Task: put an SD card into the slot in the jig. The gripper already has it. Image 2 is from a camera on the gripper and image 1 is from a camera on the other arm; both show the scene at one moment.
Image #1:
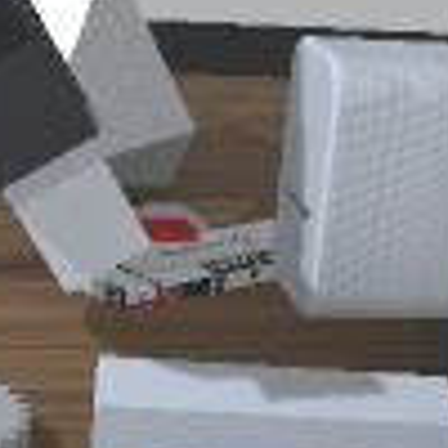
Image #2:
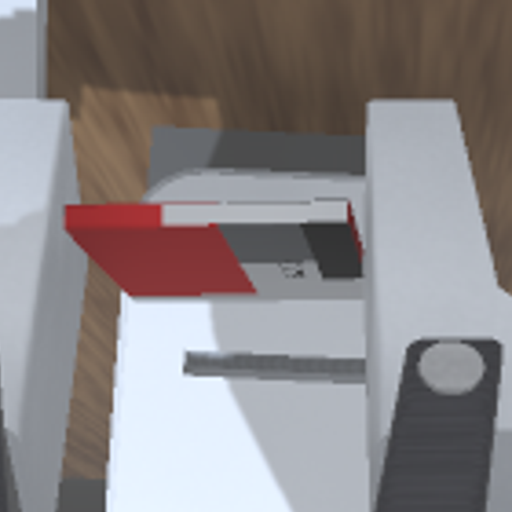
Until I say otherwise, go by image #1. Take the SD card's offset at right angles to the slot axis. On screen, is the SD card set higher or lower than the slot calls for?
lower
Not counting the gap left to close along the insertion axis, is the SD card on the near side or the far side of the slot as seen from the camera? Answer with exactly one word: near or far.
near
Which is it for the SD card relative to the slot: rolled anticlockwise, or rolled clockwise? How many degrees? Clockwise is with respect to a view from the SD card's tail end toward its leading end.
3 deg anticlockwise
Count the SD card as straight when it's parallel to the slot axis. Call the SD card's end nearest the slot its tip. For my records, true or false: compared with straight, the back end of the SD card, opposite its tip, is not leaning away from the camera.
True
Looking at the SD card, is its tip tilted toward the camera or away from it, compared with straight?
away
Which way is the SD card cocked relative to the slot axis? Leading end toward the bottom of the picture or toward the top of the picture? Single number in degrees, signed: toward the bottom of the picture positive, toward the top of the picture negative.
-2
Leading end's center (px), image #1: [198, 222]
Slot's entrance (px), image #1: [296, 201]
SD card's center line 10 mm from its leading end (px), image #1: [155, 222]
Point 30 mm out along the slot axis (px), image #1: [167, 198]
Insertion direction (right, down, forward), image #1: [0.98, -0.01, 0.21]
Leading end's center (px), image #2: [252, 291]
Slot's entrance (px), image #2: [293, 368]
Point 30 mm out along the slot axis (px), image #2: [290, 322]
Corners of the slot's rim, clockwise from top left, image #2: [184, 350], [403, 360], [402, 386], [182, 375]
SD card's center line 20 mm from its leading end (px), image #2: [224, 246]
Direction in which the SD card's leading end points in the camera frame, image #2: [0.09, 0.38, 0.92]
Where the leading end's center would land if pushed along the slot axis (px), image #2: [259, 330]
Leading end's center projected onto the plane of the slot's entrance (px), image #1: [299, 224]
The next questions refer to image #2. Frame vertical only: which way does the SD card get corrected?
Toward the bottom
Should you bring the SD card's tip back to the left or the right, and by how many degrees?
The left, 5°
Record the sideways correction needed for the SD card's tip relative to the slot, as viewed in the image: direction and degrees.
Left, 5°
